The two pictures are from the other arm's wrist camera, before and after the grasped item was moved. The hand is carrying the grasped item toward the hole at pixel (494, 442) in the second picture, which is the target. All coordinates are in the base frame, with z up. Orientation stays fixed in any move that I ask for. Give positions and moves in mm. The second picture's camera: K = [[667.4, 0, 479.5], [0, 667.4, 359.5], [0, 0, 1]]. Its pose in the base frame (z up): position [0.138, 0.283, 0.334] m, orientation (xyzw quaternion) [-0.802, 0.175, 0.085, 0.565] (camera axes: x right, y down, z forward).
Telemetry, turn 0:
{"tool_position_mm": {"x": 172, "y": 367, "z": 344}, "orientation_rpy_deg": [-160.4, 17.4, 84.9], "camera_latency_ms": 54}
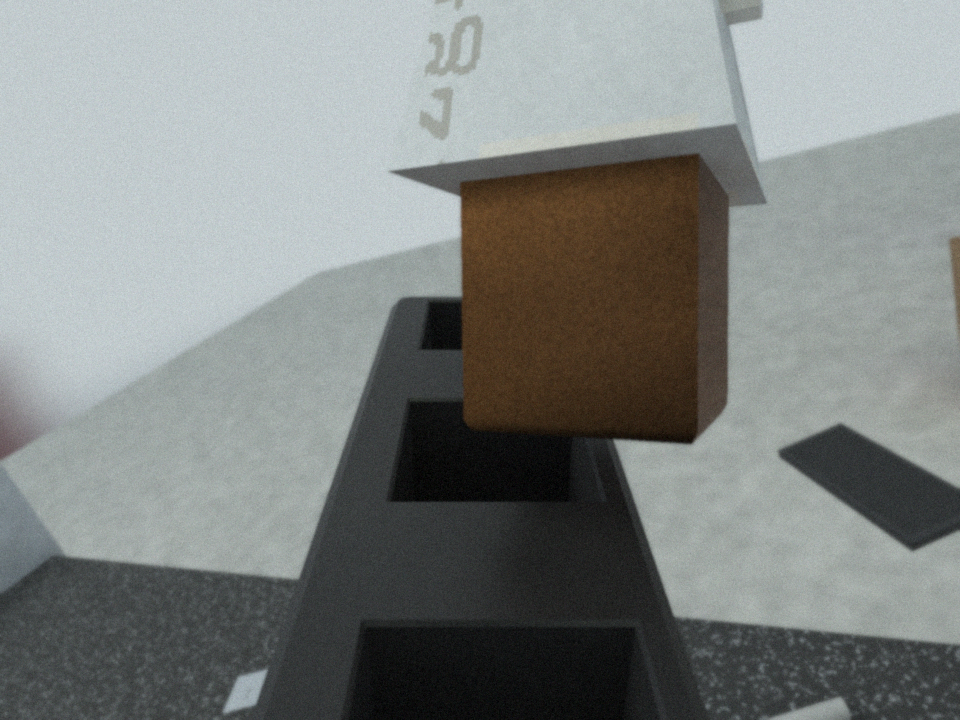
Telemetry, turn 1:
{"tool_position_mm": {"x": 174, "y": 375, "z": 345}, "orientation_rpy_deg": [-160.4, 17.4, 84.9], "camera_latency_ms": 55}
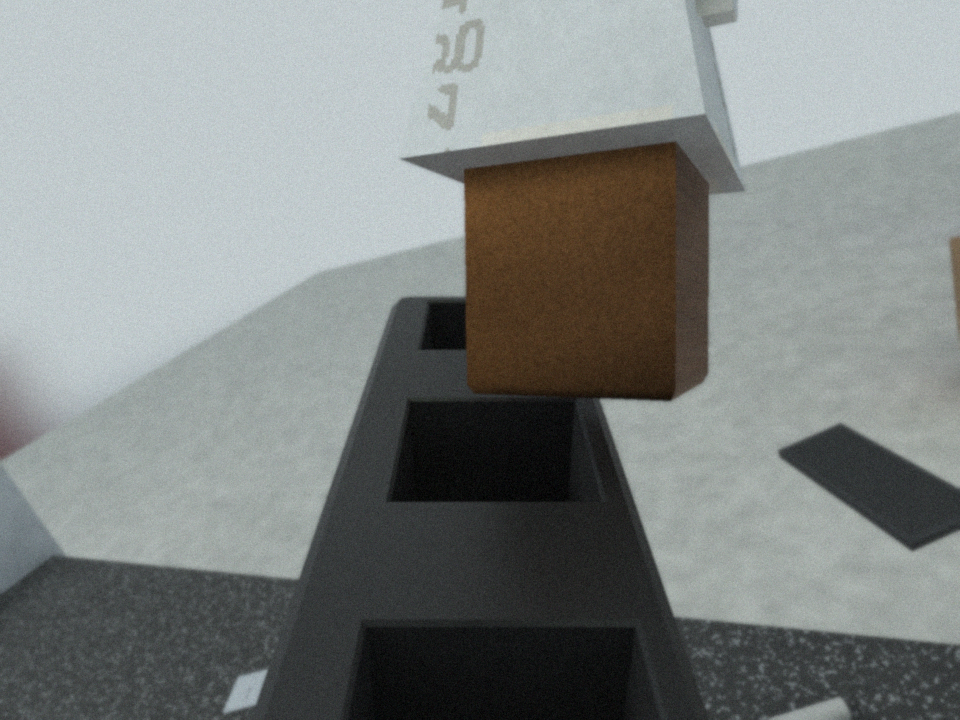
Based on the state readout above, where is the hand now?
{"x": 174, "y": 375, "z": 345}
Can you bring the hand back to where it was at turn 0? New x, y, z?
{"x": 172, "y": 367, "z": 344}
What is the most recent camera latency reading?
55 ms
